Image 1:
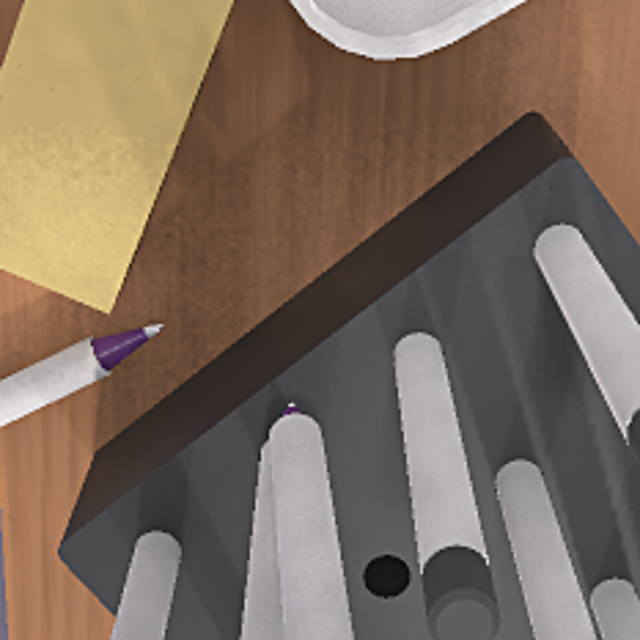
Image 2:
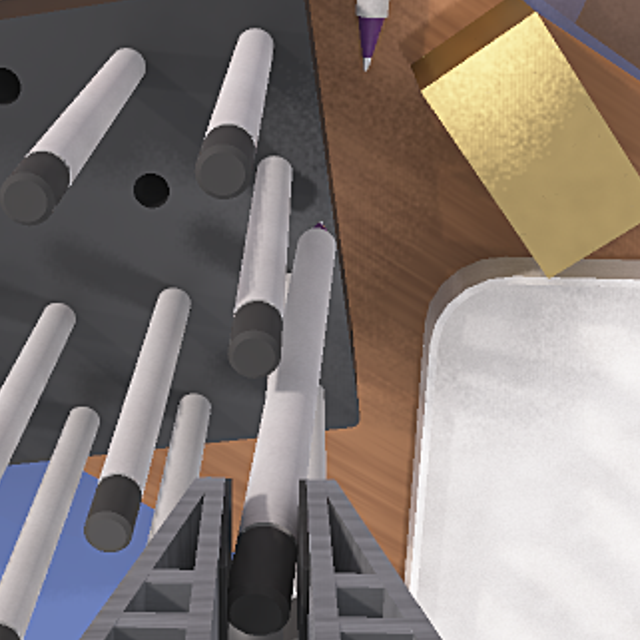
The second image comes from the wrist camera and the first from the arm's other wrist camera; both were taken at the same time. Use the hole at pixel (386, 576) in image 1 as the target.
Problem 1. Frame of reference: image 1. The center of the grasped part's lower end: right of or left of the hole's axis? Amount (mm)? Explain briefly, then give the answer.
Leading end at (291, 405), hole at (386, 576)
Gap along the axis ≈ 11.8 mm
Pushed straight in, it lands at (293, 384)
Its miss has a component of 90.0 px left
Scale that way ≈ 5.18 px/mm
Offset = 90.0 / 5.18 = 17.4 mm
Answer: left, 17.4 mm
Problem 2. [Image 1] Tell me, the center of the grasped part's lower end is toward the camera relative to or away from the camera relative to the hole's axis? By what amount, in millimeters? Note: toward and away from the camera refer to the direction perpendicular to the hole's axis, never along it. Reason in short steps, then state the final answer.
Image 1: leading end at (291, 405), hole at (386, 576)
Image 2: leading end at (320, 222), hole at (151, 190)
Let g be the gap along the axis, d the offset away from image 1's camera, and s the offset to the right in image 1
s ≈ -17.4 mm
In image 1 it looks -32.3 mm out along the axis: 0.43 g + 0.9 d + 0.06 s = -32.3
In image 2 it looks 41.5 mm across the axis (right is positive): -1.0 d - 0.07 s = 41.5
Solving: g = 11.6 mm, d = -40.3 mm
Answer: toward, 40.3 mm
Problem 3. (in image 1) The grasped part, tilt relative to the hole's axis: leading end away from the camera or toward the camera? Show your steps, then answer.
If it were straight, the grasped part would be seen about 19° from end-on
It's seen about 22° from end-on
Its rear end leans 22 - 19 = 3° away from the camera, so its leading end points toward the camera
Answer: toward
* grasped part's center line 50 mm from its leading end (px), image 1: (305, 525)
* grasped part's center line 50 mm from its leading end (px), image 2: (306, 308)
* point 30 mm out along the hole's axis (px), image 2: (134, 228)
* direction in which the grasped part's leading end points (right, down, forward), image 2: [0.12, -0.43, 0.89]
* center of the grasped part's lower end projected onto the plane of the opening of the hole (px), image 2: (320, 207)
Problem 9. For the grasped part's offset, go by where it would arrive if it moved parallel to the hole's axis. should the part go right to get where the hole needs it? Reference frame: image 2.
no
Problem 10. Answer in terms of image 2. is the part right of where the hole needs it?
yes
